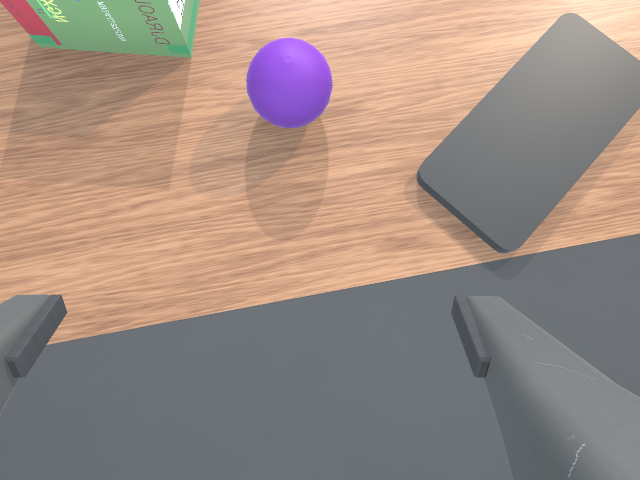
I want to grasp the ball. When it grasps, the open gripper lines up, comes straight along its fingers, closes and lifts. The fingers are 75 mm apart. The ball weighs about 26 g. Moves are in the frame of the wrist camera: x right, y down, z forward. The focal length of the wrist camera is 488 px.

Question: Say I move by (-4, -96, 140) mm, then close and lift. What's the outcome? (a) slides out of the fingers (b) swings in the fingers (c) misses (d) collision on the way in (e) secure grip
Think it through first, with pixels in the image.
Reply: Open fingertips: (208, 65) and (364, 66)
Their height above the table: 36 mm
Way in: clear.
The fingers overlap it by 11 mm from their tips.
They meet a corner or a slope.
That's too steep for friction to hold.
Answer: a
